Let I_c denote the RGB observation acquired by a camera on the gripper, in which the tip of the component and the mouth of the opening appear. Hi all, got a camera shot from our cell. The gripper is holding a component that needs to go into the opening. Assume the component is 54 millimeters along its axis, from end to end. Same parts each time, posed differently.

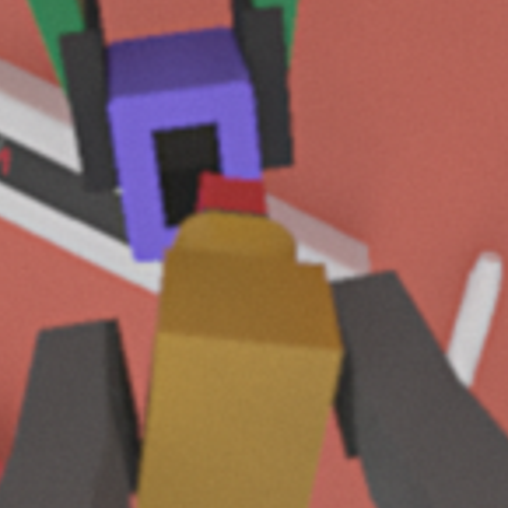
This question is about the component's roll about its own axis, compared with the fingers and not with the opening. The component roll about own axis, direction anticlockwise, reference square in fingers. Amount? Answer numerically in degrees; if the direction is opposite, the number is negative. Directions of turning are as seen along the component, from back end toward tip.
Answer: -16
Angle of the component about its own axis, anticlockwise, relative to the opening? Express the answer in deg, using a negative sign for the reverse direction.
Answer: -13
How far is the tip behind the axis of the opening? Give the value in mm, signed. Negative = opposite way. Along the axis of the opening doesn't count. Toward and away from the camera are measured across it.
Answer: -4.6
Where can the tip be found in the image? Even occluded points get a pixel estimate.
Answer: (225, 219)
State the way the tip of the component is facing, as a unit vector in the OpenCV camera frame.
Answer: [0.09, -0.45, 0.89]

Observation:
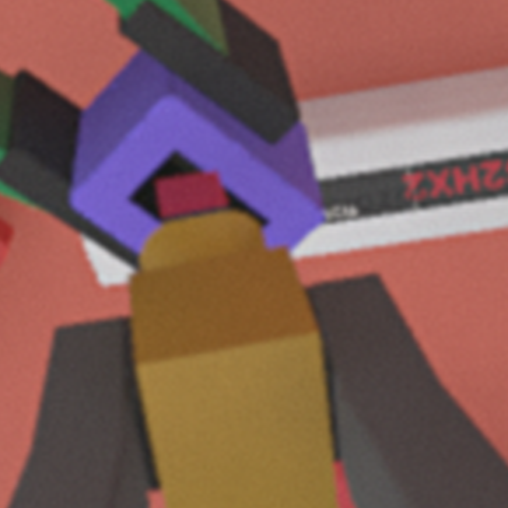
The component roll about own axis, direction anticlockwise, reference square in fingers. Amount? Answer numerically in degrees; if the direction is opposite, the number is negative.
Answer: 0
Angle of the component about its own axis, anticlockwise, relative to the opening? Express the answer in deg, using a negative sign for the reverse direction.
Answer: -40
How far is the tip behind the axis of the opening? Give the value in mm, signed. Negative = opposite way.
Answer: 0.5
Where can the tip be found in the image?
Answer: (193, 217)
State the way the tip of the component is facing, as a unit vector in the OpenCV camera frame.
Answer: [-0.01, -0.47, 0.88]
